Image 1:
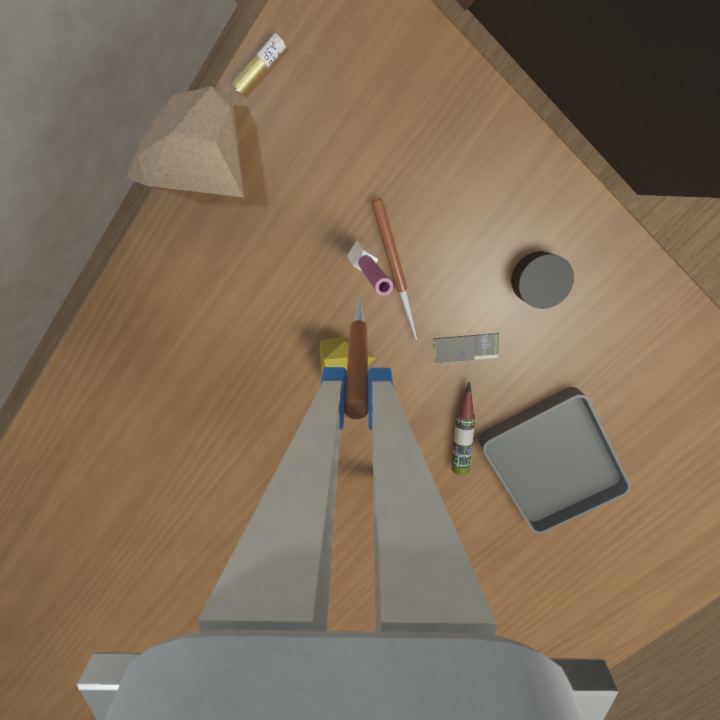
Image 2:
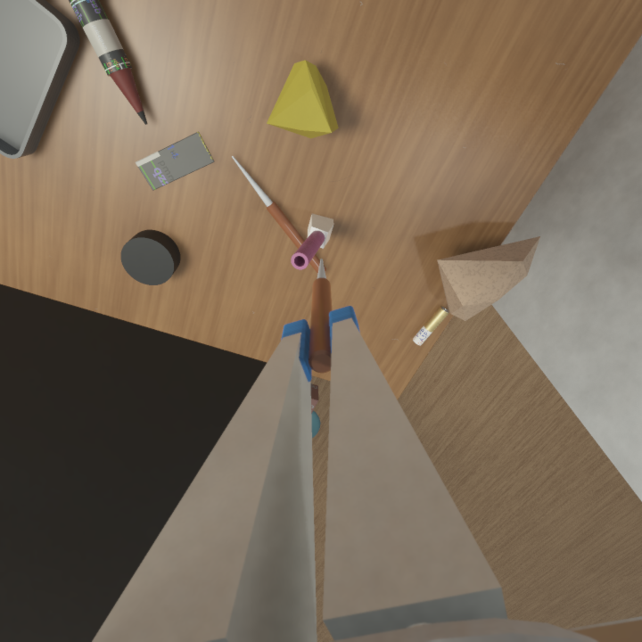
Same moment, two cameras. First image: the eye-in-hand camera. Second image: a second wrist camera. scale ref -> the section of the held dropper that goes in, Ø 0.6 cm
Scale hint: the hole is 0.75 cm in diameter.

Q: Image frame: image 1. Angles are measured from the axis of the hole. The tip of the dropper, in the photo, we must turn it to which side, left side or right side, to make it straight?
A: left

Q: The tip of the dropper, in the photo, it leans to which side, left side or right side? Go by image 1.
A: right

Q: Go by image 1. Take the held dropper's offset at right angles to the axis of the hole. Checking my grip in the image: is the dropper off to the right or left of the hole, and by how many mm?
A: Left, 18.5 mm

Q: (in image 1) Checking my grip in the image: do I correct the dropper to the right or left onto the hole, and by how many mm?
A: Right, 18.5 mm
